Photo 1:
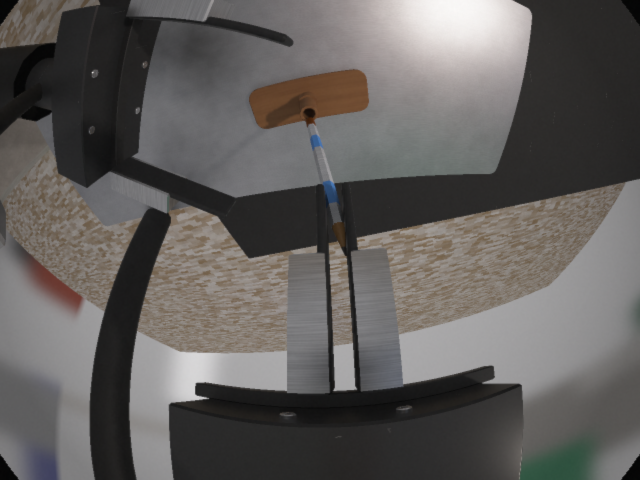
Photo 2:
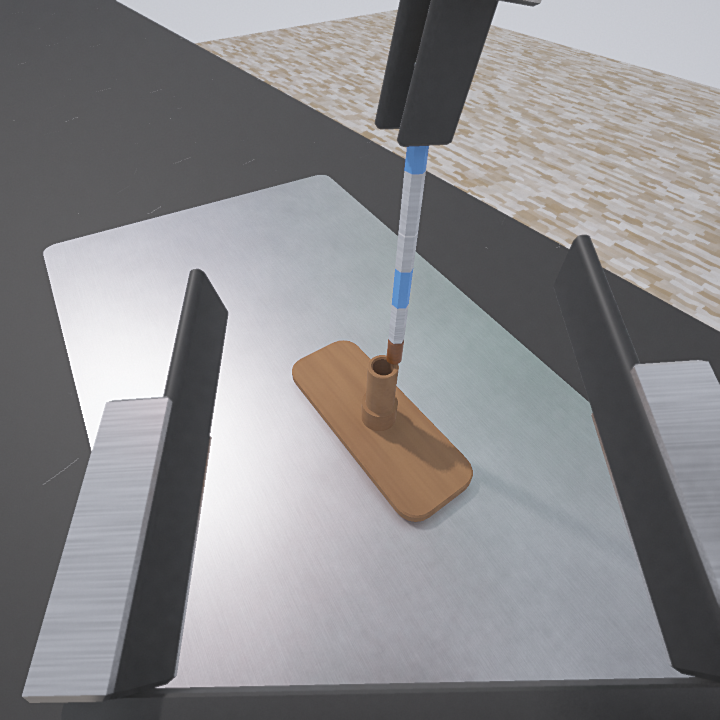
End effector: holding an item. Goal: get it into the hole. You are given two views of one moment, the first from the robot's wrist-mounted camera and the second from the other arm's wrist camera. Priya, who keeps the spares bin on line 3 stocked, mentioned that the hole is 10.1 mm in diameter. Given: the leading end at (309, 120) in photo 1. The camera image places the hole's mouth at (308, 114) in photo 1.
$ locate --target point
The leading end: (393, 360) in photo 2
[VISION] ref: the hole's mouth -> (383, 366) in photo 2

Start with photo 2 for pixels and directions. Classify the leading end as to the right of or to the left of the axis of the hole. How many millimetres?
Right, 4.7 mm

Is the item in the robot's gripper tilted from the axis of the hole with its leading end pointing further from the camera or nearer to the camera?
Nearer

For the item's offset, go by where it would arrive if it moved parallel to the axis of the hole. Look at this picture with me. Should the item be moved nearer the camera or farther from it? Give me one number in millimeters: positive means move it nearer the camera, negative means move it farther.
+3.9 mm

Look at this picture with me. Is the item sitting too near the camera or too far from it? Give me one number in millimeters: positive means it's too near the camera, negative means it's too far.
-3.9 mm
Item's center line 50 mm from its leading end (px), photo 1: (318, 149)
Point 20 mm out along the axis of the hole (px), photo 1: (309, 122)
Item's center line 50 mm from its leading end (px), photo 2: (404, 270)
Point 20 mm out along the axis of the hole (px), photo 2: (386, 336)
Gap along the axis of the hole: 0.4 mm
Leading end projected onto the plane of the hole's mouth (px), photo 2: (393, 361)
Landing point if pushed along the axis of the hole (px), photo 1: (309, 120)

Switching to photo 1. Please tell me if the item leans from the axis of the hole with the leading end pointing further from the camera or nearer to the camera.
Nearer
